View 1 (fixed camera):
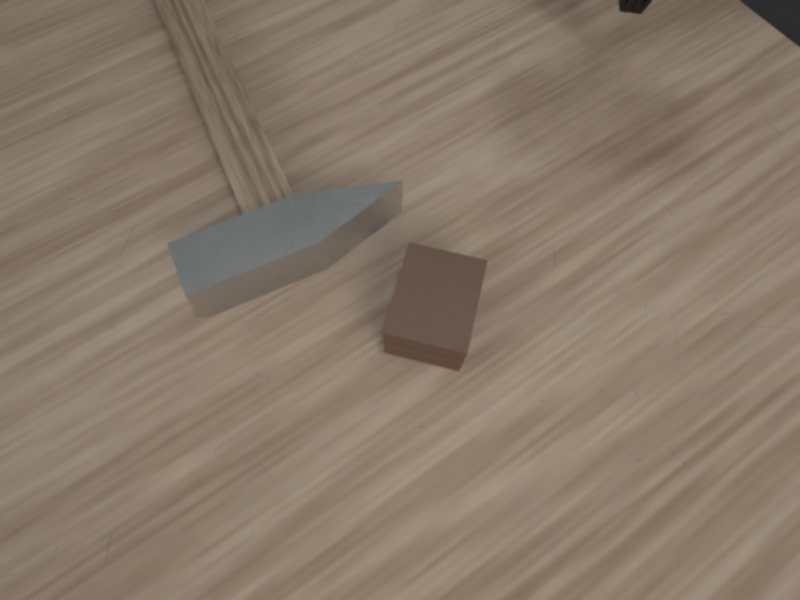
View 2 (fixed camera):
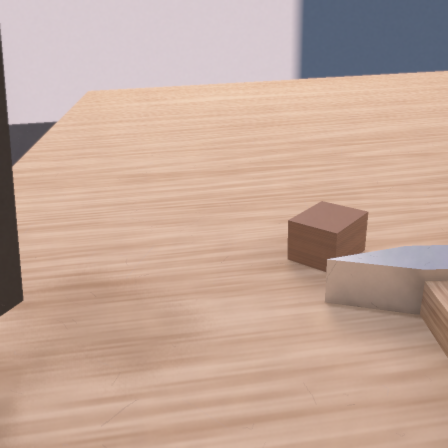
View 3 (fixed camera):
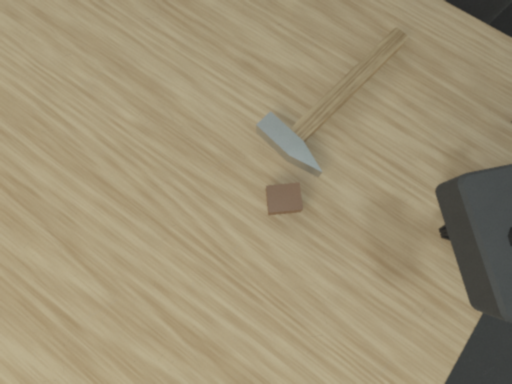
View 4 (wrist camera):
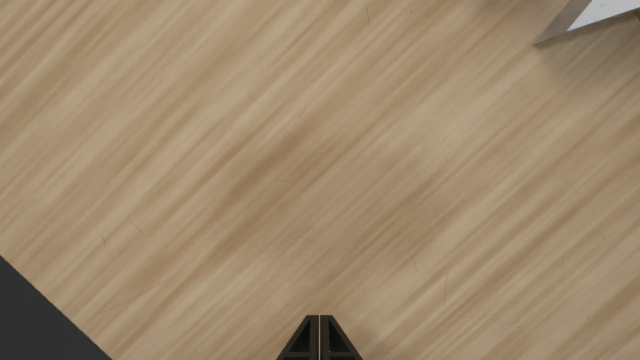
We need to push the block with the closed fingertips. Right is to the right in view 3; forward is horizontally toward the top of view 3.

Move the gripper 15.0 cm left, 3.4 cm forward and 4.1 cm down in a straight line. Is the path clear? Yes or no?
No
